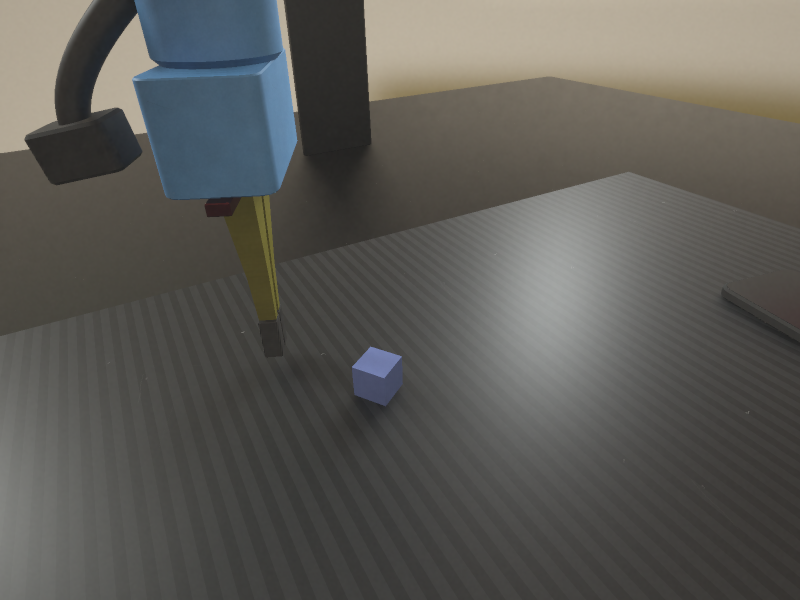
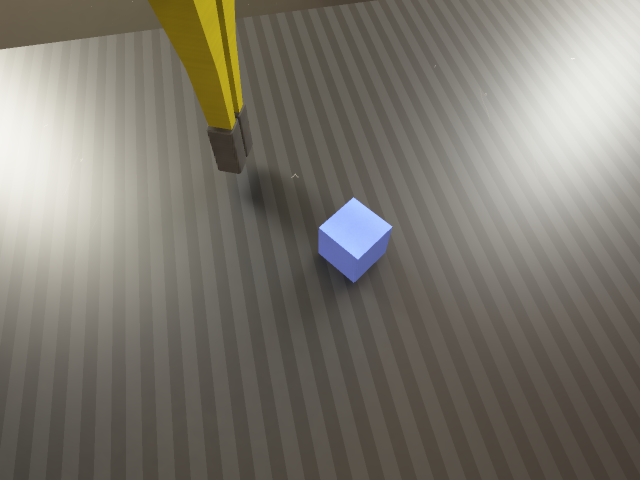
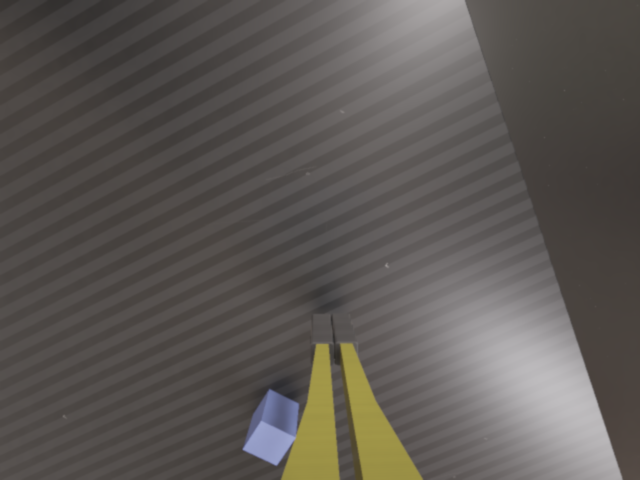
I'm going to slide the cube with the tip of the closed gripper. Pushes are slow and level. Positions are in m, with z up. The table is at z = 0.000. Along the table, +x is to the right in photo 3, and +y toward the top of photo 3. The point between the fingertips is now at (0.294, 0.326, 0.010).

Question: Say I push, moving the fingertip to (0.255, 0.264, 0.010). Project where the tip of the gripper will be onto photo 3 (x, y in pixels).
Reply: (261, 423)

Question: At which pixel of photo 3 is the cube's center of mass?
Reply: (272, 425)

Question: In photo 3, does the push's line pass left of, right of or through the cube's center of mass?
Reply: Left of it

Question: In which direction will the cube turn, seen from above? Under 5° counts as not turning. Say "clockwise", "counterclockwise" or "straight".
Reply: counterclockwise

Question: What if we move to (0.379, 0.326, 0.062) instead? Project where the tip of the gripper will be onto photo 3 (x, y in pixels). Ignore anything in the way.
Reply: (618, 410)

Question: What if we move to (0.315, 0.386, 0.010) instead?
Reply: (375, 207)
